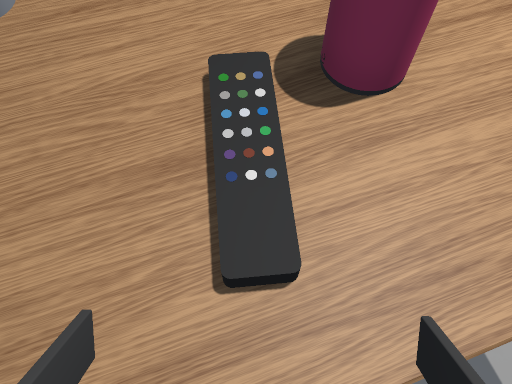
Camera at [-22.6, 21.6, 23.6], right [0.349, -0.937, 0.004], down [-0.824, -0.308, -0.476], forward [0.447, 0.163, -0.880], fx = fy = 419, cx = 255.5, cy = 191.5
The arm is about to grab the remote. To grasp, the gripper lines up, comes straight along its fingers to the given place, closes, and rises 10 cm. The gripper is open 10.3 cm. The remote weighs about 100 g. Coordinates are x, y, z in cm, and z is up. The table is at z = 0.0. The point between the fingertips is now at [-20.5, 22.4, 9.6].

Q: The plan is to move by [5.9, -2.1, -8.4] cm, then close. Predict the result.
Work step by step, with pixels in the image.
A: Open fingertips: [234, 270] and [422, 274]
Their height above the table: 1.2 cm
Way in: a finger hits the remote at [231, 278].
Answer: A finger hits the remote on the way in.
